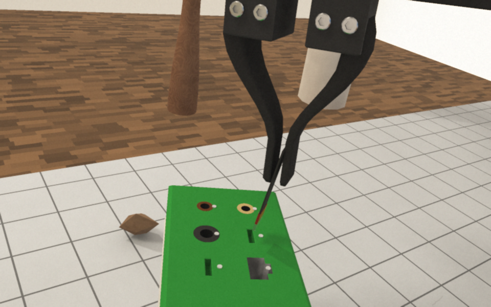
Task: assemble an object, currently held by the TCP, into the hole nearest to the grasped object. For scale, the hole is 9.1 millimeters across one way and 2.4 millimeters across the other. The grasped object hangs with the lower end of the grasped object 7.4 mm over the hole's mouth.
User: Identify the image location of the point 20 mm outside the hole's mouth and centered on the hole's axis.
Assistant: [258, 197]
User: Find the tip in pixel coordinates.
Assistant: [256, 225]
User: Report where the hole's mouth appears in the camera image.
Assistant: [251, 235]
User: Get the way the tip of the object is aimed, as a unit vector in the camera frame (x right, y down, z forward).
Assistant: [-0.24, 0.78, 0.58]
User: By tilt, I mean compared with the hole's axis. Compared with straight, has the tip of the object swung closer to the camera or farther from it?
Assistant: farther
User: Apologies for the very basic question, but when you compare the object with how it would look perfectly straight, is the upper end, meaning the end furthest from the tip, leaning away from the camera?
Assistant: No
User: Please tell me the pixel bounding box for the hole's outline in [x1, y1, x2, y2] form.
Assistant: [247, 228, 255, 242]
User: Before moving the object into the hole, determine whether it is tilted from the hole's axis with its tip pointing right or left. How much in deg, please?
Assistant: 6.6° left
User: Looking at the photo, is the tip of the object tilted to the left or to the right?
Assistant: To the left.
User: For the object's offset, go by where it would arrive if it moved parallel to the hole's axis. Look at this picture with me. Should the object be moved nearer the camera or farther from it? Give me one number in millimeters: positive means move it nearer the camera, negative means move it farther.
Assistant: -2 mm
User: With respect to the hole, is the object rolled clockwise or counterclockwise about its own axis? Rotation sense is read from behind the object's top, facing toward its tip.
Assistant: Clockwise
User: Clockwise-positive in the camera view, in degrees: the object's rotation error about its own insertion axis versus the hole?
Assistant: 28.4°
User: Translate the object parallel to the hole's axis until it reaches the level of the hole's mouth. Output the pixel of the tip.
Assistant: [253, 239]
